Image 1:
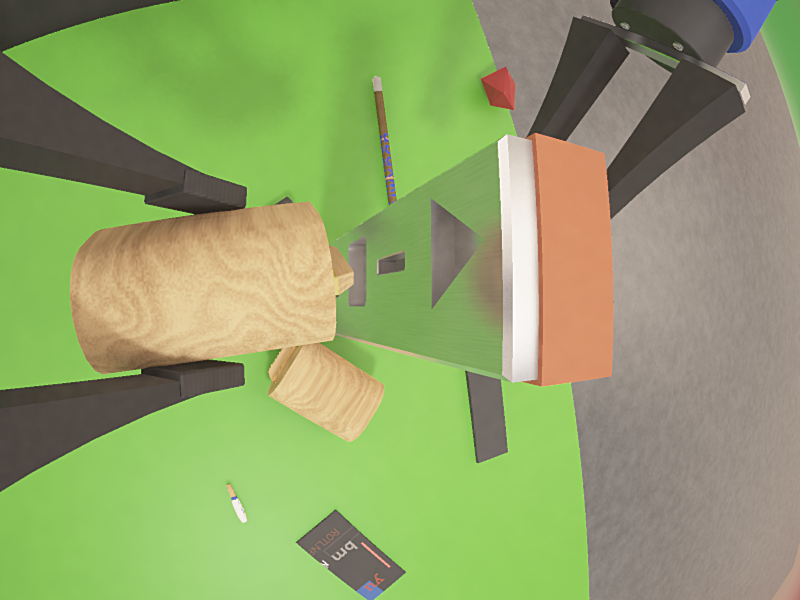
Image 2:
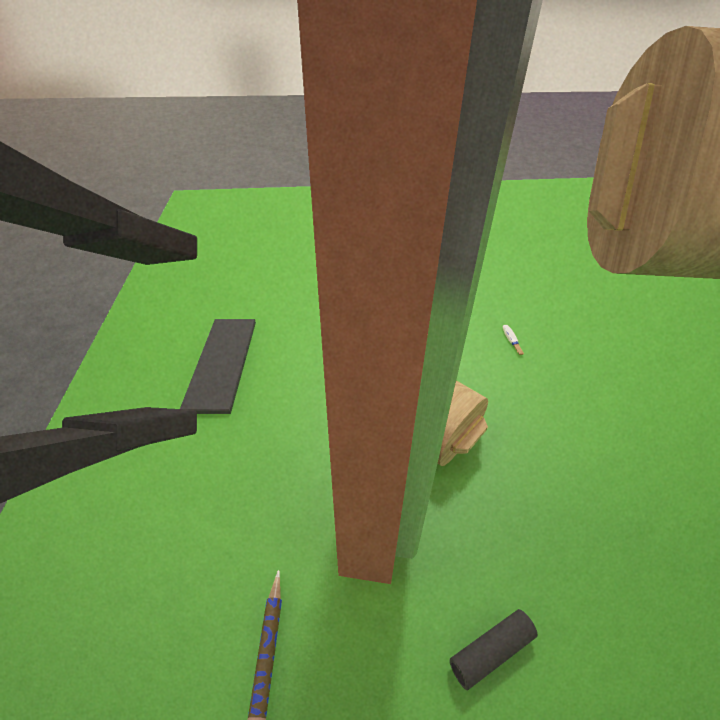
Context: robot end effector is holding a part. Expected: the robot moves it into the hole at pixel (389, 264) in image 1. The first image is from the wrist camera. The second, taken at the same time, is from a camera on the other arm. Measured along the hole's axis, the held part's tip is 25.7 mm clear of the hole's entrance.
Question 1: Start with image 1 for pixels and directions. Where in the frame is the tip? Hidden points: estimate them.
[344, 264]
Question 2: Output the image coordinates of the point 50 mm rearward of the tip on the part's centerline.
[181, 286]
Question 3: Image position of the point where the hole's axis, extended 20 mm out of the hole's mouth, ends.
[339, 262]
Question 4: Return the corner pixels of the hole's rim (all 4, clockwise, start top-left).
[377, 259], [404, 251], [404, 269], [377, 274]
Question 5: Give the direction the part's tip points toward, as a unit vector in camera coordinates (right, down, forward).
[0.94, -0.14, 0.33]
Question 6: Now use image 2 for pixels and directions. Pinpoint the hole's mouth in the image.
[466, 272]
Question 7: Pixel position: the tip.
[602, 160]
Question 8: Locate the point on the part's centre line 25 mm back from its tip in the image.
[707, 166]
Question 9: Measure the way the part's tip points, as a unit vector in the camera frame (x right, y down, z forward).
[-1.00, -0.04, -0.03]
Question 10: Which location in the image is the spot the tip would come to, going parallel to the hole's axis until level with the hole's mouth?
[487, 153]
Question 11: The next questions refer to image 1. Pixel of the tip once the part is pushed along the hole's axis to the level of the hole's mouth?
[421, 267]
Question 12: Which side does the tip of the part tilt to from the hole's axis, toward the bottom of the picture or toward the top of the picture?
up
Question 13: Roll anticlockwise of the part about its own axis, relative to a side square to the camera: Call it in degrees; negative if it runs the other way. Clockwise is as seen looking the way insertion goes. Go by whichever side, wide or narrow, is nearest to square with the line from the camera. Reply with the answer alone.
-21.9
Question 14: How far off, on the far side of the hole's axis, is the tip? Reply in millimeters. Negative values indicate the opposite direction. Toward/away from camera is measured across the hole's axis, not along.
-30.4
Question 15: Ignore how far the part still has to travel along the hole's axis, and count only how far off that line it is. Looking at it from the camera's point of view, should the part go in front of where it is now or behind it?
behind
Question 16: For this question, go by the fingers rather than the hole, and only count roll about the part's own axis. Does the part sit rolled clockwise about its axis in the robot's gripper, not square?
yes
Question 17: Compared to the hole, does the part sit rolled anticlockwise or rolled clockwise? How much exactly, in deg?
clockwise, 25.8°
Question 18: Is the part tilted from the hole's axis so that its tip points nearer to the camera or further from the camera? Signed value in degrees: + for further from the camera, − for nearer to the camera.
-1.7
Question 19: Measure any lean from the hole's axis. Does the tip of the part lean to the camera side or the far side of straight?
It leans to the camera side, by 1.7°.
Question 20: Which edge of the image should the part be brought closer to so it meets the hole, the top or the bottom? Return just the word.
top
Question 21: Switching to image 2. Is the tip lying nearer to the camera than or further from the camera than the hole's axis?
nearer
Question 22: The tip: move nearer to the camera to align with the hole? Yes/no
no
